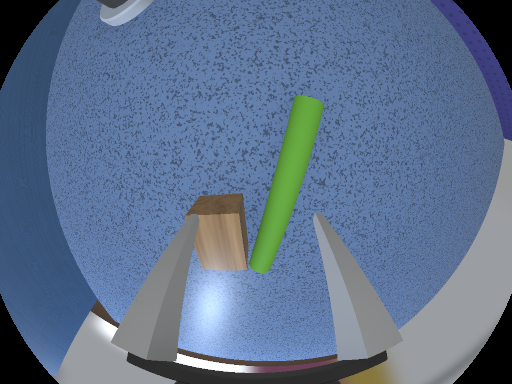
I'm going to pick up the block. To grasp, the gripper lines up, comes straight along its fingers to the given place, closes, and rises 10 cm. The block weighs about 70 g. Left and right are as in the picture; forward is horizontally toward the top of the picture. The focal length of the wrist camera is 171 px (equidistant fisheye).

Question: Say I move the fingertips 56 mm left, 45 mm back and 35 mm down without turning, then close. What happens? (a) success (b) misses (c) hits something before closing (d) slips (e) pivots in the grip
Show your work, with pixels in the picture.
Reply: Open fingertips: [166, 235] and [240, 238]
Their height above the table: 20 mm
Way in: a finger hits the block at [239, 259].
Answer: c

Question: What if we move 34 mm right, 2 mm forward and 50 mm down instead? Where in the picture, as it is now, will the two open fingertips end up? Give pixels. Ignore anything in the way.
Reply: [249, 189] and [330, 188]

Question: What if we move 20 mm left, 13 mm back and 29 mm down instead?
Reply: [189, 212] and [280, 213]

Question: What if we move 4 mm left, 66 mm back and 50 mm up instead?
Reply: [195, 326] and [307, 327]

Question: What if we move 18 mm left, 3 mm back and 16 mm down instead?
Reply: [184, 210] and [285, 210]

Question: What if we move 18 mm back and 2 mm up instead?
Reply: [201, 239] and [310, 238]

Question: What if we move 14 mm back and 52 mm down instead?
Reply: [215, 203] and [296, 203]
